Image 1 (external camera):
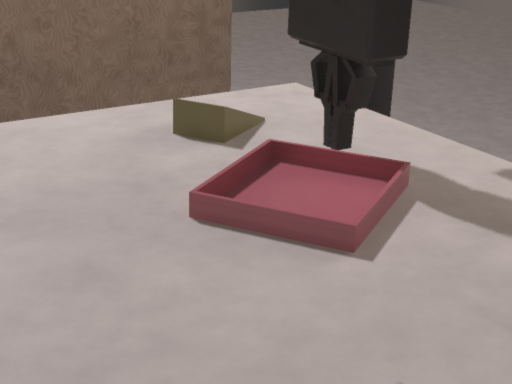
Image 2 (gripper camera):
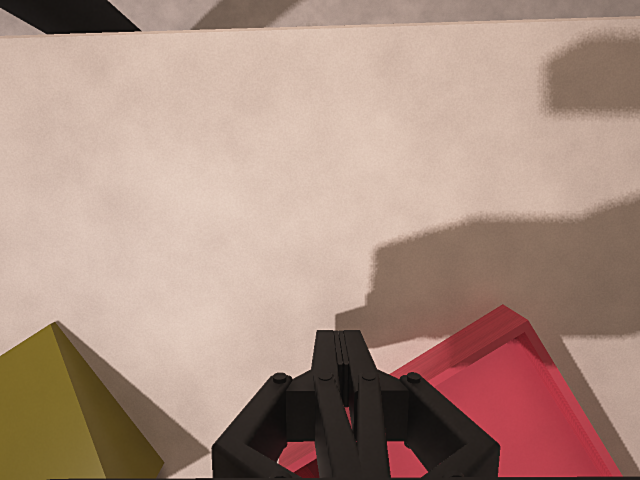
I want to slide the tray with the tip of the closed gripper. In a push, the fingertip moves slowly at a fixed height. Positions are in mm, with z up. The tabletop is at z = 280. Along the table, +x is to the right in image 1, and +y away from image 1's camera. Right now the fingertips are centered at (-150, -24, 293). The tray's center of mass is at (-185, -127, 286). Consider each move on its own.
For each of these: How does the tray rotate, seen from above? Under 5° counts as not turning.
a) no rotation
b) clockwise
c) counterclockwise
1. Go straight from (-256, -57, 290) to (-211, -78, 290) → b
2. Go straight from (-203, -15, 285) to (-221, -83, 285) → c
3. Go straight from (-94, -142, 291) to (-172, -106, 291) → c
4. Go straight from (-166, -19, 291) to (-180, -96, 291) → a
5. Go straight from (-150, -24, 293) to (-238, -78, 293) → c
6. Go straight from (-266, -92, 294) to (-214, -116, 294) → a
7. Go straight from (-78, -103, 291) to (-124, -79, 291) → c
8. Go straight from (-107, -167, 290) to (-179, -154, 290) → b
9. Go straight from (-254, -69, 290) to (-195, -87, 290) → b
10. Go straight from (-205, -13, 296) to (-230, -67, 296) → c
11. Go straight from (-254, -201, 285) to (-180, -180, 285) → c
